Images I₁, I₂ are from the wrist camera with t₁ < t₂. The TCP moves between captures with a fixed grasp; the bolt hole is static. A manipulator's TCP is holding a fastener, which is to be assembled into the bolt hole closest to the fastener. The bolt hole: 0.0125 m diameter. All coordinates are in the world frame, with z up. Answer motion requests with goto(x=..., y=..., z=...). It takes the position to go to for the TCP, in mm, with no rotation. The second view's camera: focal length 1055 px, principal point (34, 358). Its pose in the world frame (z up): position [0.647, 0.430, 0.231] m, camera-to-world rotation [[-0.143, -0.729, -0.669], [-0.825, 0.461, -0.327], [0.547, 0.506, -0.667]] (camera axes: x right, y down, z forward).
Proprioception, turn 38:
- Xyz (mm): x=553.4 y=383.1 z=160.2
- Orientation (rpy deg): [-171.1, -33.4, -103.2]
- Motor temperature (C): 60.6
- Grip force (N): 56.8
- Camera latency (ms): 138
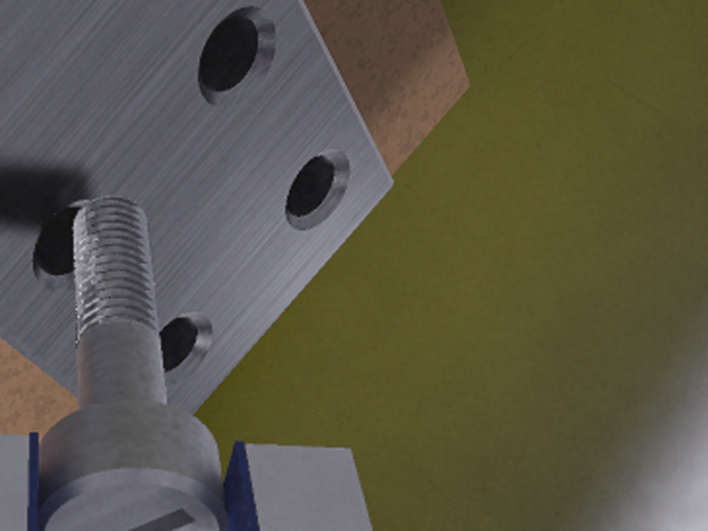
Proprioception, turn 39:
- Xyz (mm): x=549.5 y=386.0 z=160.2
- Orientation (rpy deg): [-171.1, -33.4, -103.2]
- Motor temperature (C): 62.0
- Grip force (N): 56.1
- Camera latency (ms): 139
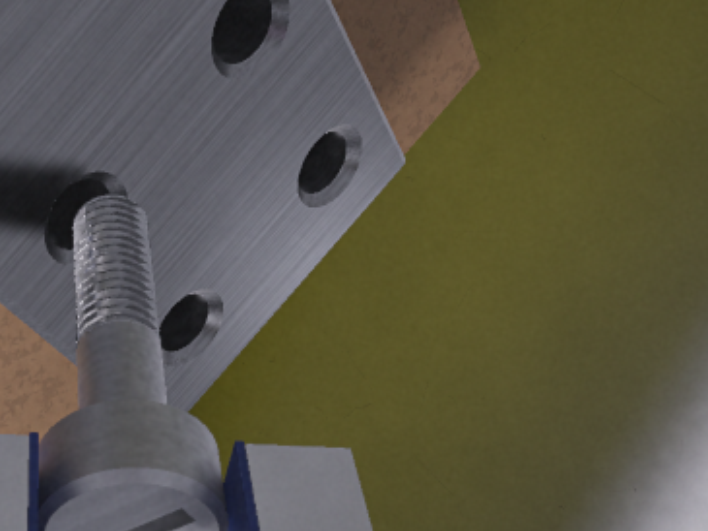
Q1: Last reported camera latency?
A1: 139 ms
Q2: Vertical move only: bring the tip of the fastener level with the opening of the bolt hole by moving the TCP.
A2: goto(x=549.5, y=386.0, z=155.9)
